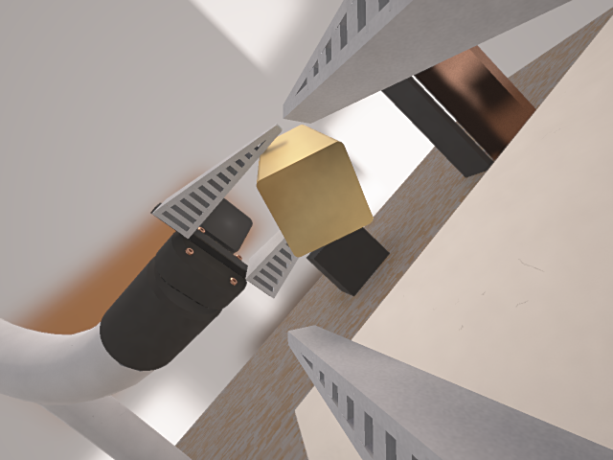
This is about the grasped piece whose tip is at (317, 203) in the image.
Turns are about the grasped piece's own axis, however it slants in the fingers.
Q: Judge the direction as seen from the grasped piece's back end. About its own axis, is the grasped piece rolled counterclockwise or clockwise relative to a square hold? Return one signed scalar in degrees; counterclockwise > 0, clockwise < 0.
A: +21
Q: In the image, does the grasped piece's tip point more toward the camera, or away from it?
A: toward
